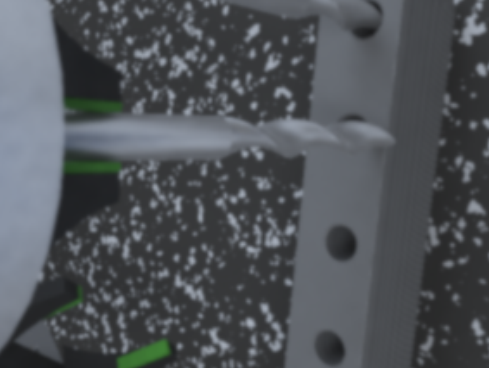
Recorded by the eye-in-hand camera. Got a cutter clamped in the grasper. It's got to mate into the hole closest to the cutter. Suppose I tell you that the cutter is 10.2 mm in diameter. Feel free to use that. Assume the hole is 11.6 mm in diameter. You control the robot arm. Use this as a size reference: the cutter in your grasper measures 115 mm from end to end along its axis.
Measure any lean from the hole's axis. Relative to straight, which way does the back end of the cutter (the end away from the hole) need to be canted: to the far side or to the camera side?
Camera side
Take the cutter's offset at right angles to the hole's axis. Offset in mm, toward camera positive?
12 mm
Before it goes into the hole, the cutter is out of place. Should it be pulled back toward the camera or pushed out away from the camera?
Pushed out
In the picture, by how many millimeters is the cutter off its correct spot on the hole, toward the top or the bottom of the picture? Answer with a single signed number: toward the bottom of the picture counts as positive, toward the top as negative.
+1 mm
